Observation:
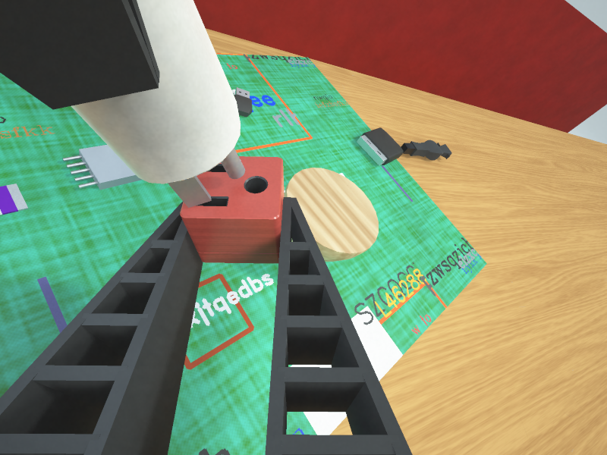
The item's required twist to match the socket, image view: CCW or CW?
CW

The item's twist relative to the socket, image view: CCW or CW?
CCW

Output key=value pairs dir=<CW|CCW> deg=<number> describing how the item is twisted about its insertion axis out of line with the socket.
dir=CCW deg=12.9

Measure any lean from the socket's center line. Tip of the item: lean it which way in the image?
Left

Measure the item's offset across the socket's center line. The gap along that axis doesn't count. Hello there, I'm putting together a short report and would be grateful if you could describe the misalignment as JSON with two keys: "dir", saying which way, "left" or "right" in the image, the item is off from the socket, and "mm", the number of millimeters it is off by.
{"dir": "left", "mm": 4.4}
